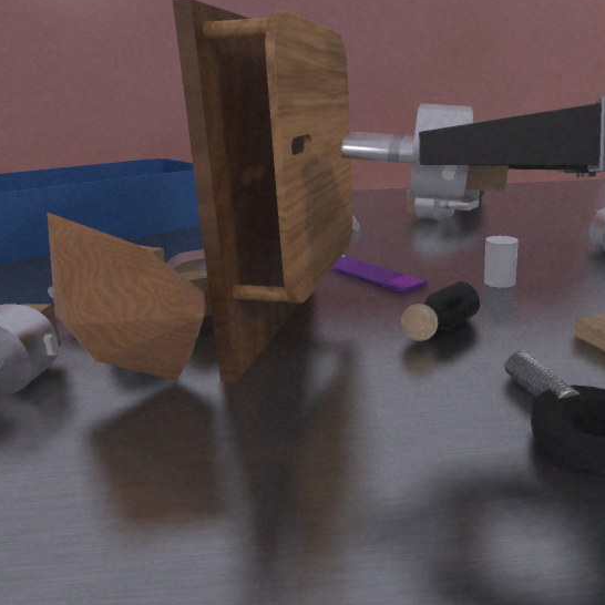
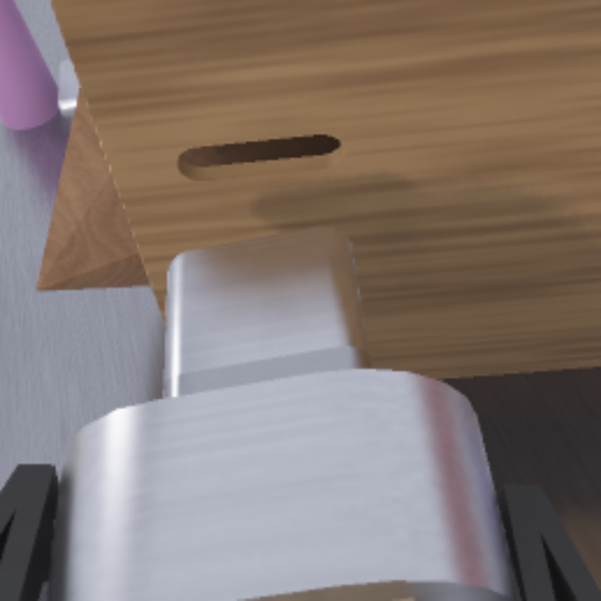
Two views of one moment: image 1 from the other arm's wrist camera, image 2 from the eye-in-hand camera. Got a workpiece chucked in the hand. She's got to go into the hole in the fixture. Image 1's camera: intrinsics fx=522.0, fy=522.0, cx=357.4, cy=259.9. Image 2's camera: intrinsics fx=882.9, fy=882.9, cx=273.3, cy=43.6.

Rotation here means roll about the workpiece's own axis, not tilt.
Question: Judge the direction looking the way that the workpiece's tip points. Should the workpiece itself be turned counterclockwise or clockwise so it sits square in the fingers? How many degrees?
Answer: Clockwise, 13 deg

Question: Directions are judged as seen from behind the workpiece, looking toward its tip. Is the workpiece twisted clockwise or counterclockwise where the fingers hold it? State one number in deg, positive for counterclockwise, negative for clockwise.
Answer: 13

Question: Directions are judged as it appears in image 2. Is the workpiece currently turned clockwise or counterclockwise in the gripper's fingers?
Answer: Counterclockwise

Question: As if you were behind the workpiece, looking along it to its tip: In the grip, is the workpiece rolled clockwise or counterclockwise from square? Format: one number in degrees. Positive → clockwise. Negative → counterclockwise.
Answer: -13
